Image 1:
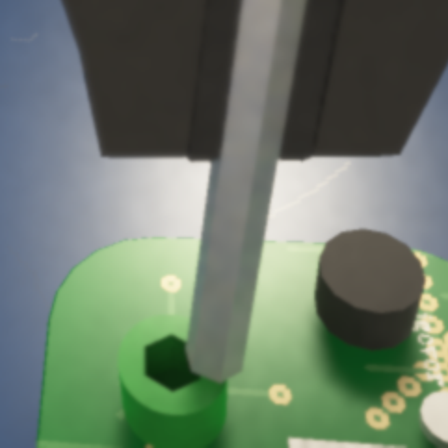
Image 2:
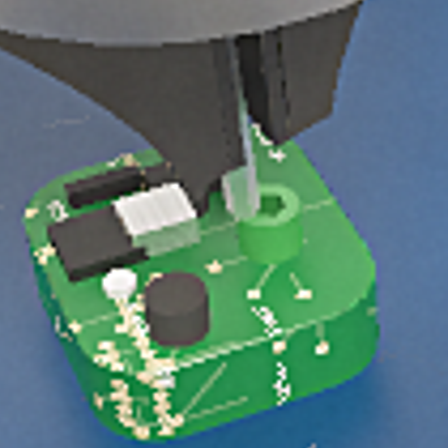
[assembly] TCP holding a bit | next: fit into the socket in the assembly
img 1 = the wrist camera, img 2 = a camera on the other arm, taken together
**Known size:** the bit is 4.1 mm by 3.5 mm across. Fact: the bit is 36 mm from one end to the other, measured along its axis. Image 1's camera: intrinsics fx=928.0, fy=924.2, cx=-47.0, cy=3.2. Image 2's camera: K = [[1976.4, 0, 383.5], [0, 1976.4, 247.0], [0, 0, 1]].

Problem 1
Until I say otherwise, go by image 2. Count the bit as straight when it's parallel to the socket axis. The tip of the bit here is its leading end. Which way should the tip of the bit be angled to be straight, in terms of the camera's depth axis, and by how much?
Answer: Toward the camera, 15°

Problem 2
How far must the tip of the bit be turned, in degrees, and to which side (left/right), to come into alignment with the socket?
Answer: 2 degrees, left

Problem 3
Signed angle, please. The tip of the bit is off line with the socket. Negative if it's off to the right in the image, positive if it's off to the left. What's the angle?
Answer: -2°

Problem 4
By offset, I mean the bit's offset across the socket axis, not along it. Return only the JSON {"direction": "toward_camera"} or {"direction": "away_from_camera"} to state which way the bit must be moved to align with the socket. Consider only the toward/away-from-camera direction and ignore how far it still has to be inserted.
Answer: {"direction": "away_from_camera"}

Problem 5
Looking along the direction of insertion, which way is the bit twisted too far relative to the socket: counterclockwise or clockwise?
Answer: counterclockwise

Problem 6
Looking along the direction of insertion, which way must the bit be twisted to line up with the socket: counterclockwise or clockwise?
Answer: clockwise

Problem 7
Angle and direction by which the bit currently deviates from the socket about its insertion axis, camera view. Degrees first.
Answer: 10° counterclockwise

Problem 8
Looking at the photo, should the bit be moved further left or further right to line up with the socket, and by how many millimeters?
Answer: Further right, 2.8 mm

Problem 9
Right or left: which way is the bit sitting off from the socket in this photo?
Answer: left

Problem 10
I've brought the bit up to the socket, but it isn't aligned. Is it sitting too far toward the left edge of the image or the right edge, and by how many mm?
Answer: The left edge, 2.8 mm
